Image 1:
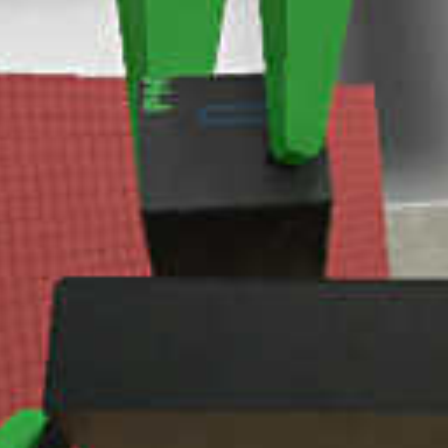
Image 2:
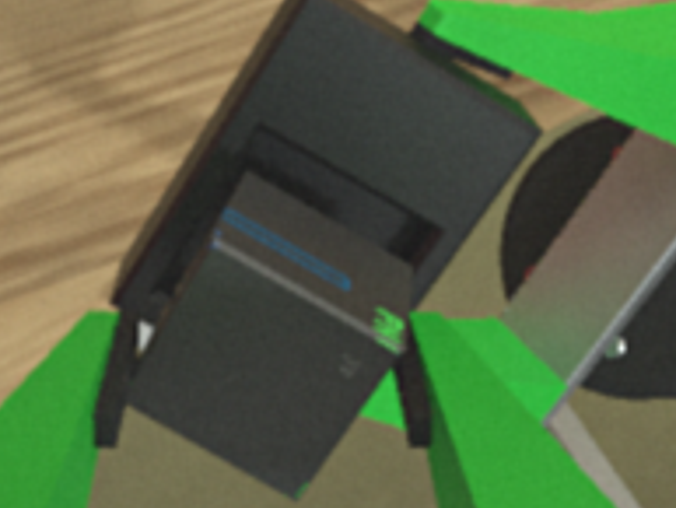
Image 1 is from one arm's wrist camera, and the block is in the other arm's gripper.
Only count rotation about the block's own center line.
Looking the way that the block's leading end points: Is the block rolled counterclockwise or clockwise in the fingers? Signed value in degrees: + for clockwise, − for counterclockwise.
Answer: 29
